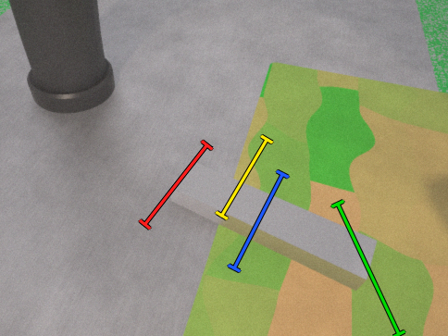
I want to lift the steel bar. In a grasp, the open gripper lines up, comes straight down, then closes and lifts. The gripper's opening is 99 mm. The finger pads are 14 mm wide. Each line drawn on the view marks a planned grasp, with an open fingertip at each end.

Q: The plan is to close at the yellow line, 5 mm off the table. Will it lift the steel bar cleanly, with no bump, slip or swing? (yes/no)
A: no
